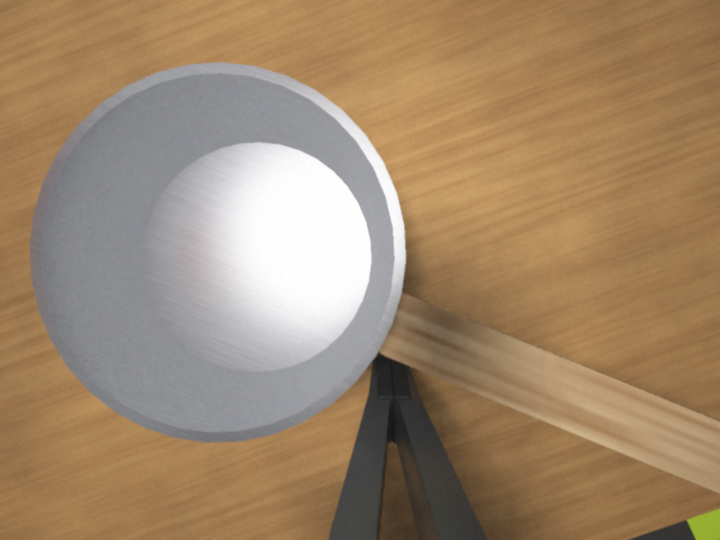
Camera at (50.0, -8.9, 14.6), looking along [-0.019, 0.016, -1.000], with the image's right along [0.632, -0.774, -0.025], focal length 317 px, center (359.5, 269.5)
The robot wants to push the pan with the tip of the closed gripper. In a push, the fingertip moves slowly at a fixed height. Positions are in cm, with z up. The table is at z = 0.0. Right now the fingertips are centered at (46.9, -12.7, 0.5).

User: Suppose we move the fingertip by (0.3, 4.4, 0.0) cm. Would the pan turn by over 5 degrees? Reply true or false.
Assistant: false
